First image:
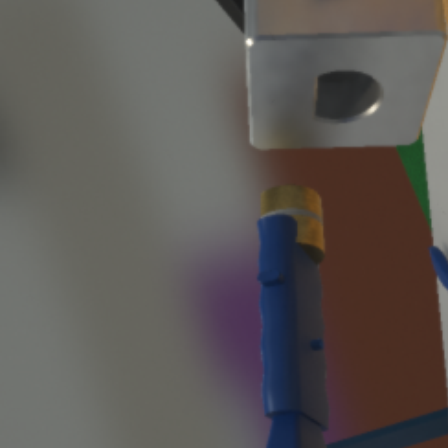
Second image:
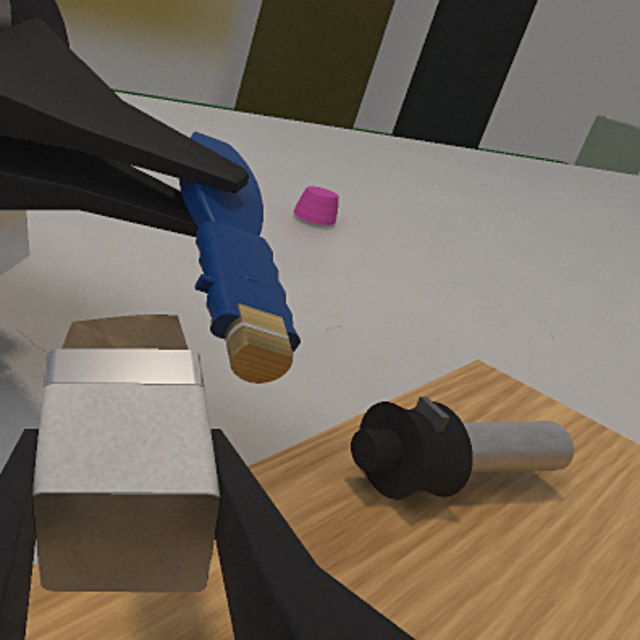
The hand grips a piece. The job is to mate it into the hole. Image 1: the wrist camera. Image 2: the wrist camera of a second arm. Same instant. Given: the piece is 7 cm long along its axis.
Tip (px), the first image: (288, 200)
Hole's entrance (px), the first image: (340, 98)
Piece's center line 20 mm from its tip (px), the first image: (293, 333)
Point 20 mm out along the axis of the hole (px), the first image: (351, 249)
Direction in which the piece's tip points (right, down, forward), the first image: [-0.03, -0.92, 0.39]
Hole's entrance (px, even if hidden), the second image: (122, 399)
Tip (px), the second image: (262, 362)
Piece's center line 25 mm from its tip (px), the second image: (237, 261)
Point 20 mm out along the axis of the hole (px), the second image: (120, 313)
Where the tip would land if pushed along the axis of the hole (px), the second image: (264, 373)
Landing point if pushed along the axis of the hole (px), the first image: (287, 187)
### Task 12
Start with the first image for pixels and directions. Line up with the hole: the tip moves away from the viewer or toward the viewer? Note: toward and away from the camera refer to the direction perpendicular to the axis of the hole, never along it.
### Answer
Toward
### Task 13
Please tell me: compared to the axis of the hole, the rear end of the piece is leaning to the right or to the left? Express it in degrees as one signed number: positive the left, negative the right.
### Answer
0.0
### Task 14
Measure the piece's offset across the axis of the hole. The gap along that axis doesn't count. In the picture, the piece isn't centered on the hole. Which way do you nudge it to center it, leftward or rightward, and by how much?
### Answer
Rightward, 7.5 mm
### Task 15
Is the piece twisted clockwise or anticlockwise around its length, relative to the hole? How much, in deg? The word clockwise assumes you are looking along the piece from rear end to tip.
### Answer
21.6° anticlockwise
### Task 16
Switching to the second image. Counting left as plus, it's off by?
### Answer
-21.4 mm
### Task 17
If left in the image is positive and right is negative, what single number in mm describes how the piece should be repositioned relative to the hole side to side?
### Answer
+21.4 mm
